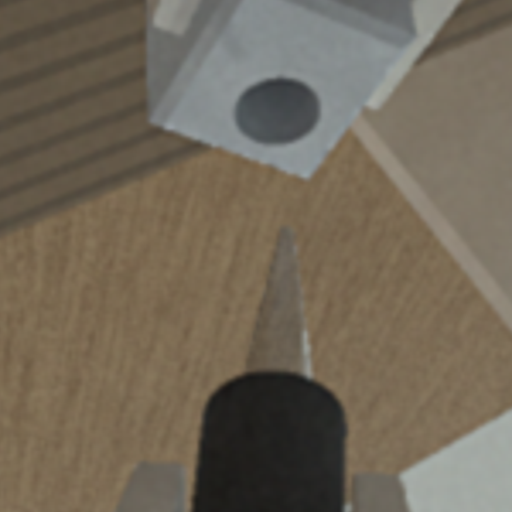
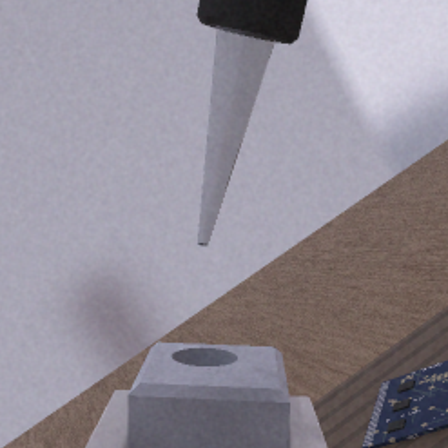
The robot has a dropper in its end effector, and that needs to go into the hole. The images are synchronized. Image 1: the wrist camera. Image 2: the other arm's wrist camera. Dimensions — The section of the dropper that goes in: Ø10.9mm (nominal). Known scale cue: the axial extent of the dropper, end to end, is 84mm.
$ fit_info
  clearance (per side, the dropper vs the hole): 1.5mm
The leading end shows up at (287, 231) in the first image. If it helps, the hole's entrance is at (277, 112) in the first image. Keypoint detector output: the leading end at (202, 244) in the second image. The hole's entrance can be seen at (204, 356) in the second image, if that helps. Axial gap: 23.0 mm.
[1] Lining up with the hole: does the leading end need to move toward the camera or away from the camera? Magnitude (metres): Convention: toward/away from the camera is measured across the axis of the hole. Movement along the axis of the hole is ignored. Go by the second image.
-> toward, 0.0026 m
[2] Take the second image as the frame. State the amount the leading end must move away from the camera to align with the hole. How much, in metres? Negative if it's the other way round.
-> -0.0026
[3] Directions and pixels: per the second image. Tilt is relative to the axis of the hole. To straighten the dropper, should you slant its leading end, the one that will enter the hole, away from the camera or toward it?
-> toward
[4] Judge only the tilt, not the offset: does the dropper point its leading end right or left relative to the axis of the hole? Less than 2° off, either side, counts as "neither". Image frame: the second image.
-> left
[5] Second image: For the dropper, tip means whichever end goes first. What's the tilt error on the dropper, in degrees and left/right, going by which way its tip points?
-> 10° left
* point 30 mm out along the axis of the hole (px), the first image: (292, 254)
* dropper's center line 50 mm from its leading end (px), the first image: (270, 479)
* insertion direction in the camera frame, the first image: [-0.05, -0.83, 0.56]
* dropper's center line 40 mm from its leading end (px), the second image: (247, 28)
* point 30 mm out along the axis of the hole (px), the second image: (208, 210)
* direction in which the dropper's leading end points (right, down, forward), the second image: [-0.20, 0.89, 0.40]
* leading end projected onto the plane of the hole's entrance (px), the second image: (199, 353)
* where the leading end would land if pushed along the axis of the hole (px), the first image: (276, 126)
